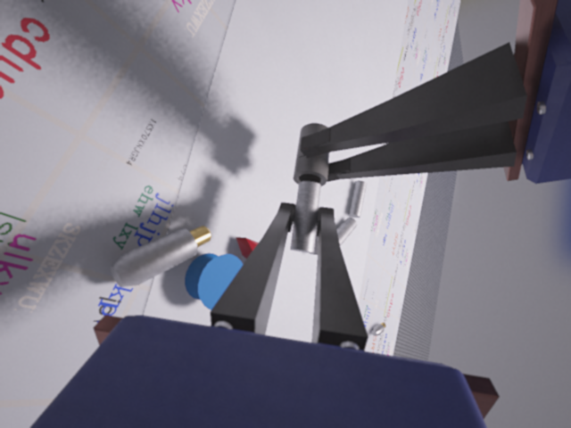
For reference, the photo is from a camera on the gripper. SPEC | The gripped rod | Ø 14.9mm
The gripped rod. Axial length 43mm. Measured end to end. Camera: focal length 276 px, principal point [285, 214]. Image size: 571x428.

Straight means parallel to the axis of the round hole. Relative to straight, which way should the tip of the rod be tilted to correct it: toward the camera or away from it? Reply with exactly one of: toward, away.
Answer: away
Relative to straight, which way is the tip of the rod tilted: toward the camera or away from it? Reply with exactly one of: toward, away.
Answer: toward
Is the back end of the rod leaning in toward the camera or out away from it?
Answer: away
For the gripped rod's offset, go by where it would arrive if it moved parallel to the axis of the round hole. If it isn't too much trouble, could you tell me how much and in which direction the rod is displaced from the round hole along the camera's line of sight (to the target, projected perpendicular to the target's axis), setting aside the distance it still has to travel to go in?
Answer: 2 mm toward the camera
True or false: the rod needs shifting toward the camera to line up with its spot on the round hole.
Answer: False
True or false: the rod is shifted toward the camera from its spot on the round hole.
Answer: True
